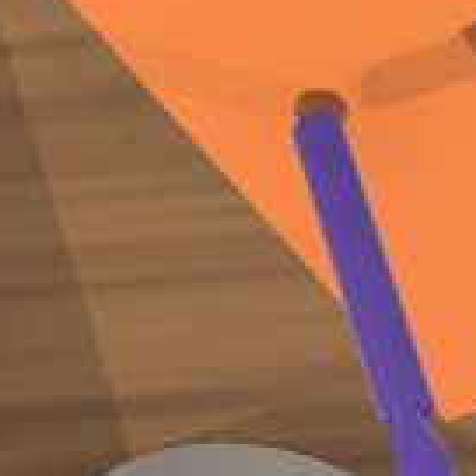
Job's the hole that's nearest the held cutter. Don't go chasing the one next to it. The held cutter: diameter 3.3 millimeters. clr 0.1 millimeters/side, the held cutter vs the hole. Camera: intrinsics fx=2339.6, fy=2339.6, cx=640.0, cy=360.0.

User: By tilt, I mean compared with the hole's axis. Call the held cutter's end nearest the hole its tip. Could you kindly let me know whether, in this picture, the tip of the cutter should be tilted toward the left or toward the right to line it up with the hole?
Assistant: The tip should be tilted toward the right.
